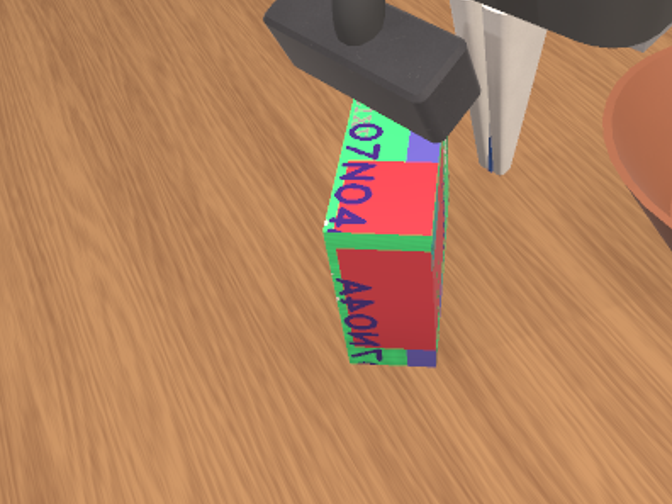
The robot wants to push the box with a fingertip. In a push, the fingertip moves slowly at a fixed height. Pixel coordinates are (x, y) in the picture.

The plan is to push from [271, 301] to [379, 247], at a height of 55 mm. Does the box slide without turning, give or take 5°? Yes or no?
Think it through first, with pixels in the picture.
In the picture, it goes mostly right.
The center of mass is at [398, 213]. Projected to the push's height, it's at [395, 173].
The push's line passes below the center of mass.
Pushing right, below the center of mass, turns it counterclockwise.
Answer: No
